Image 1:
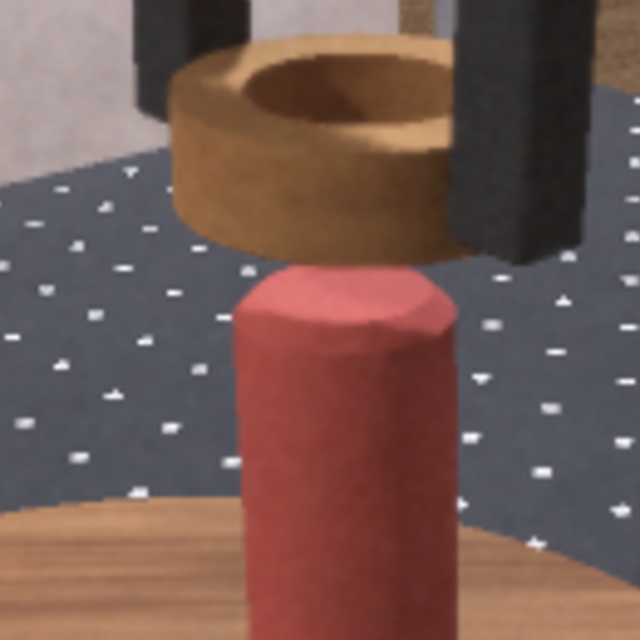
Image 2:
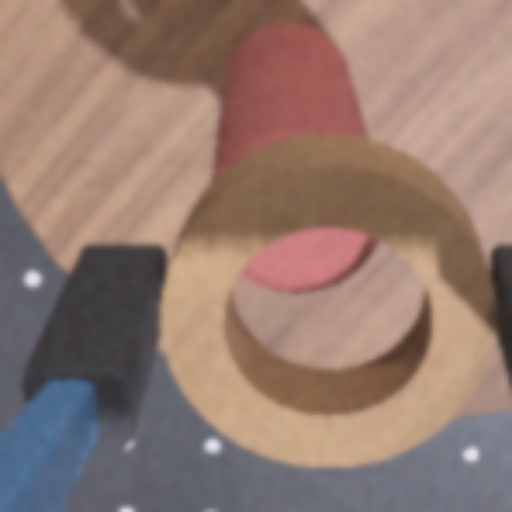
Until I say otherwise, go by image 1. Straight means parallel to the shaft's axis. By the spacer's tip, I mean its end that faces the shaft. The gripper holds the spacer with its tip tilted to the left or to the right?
The tip is tilted to the left.
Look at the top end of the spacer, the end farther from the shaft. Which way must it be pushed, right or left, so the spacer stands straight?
Left
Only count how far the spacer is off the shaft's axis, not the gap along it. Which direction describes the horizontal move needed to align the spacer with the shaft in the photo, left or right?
Left
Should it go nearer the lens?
Yes
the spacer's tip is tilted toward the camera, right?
no
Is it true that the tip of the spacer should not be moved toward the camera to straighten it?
No
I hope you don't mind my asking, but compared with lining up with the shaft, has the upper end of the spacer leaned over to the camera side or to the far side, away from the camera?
Camera side
